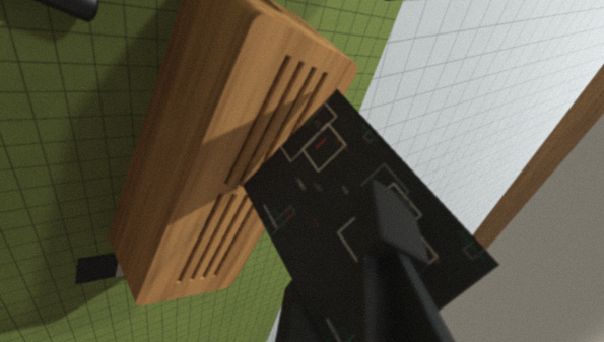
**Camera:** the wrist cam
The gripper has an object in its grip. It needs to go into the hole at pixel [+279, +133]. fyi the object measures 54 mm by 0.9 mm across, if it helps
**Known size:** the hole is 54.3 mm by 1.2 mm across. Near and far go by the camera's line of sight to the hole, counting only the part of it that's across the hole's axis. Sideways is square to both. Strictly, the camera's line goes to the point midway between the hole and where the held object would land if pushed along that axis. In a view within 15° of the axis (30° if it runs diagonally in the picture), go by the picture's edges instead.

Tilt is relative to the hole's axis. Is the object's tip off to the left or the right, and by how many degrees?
The right, 4.9°
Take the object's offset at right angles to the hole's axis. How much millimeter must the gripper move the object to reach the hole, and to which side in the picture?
0.8 mm to the left
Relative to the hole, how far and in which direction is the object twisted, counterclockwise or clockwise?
It's twisted 17.8° clockwise.
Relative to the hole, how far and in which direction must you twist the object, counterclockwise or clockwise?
Twist it 17.8° counterclockwise.
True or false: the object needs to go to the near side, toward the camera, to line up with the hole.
True
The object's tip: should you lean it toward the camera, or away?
toward
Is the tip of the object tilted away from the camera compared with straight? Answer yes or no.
yes
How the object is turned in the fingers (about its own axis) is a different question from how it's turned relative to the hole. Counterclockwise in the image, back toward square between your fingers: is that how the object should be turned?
Yes
